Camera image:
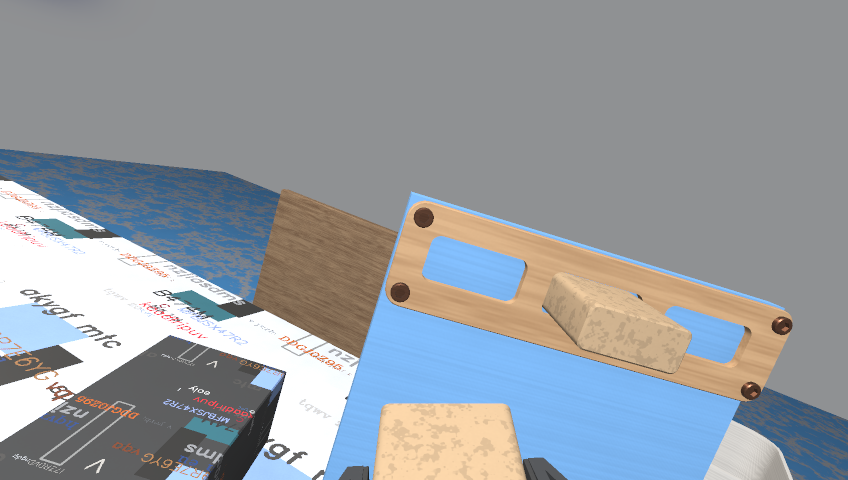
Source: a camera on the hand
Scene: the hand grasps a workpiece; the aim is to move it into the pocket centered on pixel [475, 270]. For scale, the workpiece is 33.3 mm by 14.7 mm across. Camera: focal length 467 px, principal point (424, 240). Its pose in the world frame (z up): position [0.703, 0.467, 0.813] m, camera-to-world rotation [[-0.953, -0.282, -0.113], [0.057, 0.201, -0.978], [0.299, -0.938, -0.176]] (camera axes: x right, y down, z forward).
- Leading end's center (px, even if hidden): (445, 423)
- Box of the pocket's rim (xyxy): [419, 233, 530, 306]
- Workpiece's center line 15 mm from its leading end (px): (447, 472)
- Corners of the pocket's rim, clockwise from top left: (434, 233), (530, 262), (514, 306), (419, 279)
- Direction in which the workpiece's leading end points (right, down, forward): [0.00, -0.39, 0.92]
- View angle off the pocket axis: 18.1°
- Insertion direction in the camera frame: [-0.06, -0.20, 0.98]
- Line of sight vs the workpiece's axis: 44.3°
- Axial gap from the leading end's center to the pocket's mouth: 46.3 mm
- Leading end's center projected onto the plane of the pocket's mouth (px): (432, 348)

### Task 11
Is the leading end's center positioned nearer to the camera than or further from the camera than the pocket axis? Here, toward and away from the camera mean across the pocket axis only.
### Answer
Further

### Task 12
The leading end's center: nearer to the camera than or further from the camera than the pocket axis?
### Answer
Further

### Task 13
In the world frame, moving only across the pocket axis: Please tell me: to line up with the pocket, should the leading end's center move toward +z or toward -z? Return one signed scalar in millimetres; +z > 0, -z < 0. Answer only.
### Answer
31.8

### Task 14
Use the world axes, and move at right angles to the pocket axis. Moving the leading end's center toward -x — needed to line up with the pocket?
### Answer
Yes

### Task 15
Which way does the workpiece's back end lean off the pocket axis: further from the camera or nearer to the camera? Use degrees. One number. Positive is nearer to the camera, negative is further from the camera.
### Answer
-9.5

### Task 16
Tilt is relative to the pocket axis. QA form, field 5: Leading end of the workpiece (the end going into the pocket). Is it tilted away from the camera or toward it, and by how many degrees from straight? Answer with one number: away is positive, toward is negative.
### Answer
-9.5°

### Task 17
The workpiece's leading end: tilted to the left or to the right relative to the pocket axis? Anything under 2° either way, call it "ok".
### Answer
Right

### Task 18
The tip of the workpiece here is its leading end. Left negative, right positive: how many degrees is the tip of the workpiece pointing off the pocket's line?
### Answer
6.8°

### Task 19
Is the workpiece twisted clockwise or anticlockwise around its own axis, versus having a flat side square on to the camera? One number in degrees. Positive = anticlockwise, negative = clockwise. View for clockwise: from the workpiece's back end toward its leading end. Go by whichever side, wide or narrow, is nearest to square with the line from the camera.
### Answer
-3.0

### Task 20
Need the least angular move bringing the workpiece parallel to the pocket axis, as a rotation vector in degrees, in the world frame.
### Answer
[12, 0, 0]

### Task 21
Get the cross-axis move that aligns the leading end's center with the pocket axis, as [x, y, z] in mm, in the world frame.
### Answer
[-5.7, 0.0, 31.8]

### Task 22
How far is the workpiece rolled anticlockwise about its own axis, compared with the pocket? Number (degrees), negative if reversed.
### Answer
17.9

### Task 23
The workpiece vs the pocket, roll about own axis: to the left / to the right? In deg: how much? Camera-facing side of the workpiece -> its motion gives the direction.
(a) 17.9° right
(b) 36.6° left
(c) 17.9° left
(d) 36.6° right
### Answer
c

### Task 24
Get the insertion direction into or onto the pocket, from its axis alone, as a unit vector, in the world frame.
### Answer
[0.00, -1.00, 0.00]
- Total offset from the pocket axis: 32.3 mm
